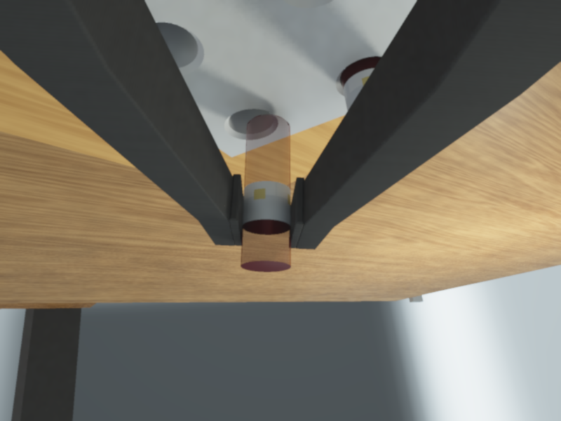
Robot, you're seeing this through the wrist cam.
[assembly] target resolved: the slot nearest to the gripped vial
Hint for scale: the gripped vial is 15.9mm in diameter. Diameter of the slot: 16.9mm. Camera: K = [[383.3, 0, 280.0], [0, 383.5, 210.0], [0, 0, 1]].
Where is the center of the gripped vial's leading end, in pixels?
[268, 125]
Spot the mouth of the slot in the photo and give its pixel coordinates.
[251, 125]
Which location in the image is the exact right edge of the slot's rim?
[273, 123]
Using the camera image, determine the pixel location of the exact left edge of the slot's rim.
[228, 127]
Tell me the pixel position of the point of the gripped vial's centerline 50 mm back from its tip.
[265, 259]
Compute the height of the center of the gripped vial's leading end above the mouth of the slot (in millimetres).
3 mm
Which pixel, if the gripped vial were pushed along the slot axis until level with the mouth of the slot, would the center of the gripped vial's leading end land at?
[267, 119]
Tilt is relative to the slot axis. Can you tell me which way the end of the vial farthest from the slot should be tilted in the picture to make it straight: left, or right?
Right
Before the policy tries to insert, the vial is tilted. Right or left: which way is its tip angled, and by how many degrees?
Right, 6 degrees
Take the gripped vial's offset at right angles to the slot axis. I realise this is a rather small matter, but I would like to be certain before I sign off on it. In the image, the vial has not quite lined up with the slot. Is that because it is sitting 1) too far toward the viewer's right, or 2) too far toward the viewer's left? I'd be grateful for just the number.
1
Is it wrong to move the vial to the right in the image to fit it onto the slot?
Yes
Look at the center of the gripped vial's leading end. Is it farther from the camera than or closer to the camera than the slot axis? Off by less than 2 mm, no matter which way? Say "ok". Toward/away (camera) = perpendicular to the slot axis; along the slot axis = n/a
closer
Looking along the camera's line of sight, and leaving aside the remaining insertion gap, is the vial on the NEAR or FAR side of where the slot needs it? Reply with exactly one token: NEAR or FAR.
NEAR
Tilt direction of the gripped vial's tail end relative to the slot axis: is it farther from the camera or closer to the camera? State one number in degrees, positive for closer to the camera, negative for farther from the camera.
0
